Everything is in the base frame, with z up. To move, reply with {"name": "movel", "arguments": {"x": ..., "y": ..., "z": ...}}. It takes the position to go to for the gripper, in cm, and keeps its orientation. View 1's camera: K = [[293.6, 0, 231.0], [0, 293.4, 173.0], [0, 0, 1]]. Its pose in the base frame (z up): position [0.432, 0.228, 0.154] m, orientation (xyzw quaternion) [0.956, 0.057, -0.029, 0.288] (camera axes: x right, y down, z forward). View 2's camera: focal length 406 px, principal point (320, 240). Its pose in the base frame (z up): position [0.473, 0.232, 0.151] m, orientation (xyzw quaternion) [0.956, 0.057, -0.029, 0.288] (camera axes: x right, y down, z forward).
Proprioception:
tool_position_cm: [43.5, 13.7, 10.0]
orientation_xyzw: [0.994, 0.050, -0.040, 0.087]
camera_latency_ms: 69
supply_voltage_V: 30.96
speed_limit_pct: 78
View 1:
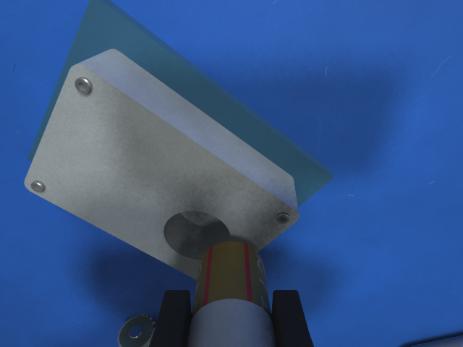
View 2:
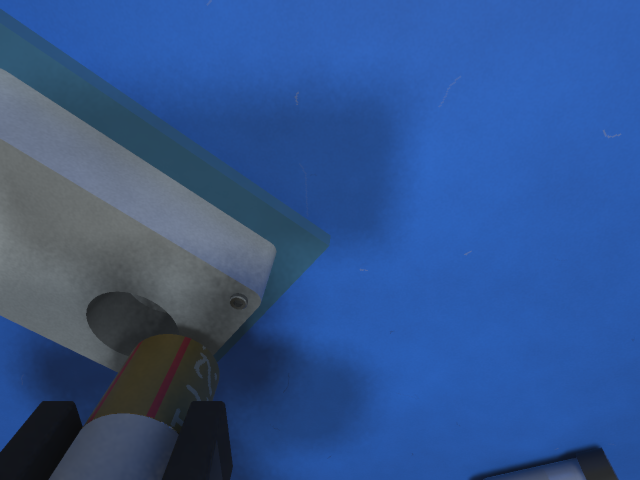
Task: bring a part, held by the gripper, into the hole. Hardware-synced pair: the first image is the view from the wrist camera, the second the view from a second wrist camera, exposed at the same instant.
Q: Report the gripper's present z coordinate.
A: 10.0 cm
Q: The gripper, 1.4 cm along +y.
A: {"name": "movel", "arguments": {"x": 43.5, "y": 15.1, "z": 10.0}}
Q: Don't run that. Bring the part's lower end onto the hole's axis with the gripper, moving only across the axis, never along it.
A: {"name": "movel", "arguments": {"x": 41.9, "y": 14.2, "z": 10.0}}
